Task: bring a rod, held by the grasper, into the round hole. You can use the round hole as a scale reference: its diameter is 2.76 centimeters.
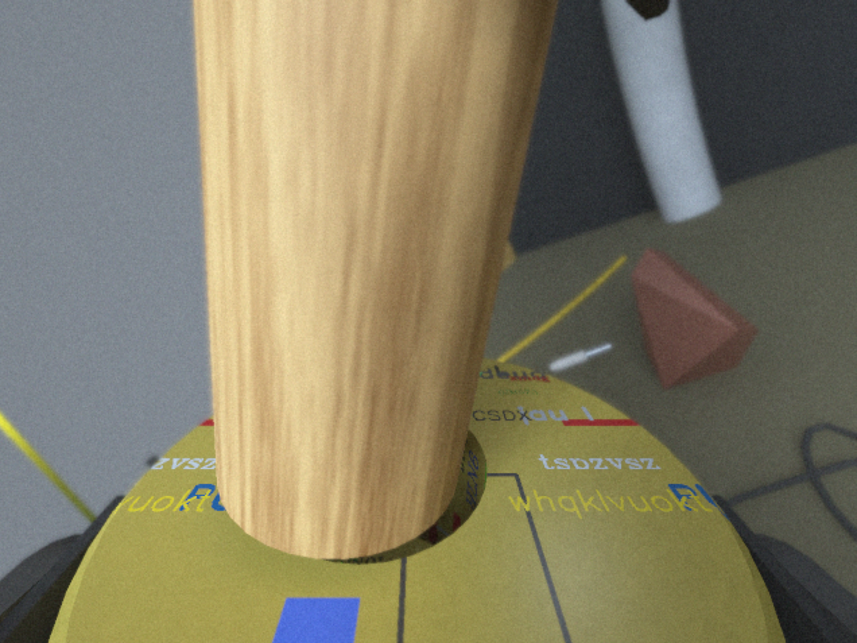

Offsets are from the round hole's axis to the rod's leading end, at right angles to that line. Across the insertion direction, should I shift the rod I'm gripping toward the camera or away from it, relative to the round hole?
I should shift it away from the camera.
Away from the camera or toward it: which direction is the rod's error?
Toward the camera.
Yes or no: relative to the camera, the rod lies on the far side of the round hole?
No
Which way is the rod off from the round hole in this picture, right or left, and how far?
Left, 3.6 mm
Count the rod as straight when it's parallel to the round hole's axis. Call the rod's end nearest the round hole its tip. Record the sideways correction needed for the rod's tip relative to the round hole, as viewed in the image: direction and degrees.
Right, 8°
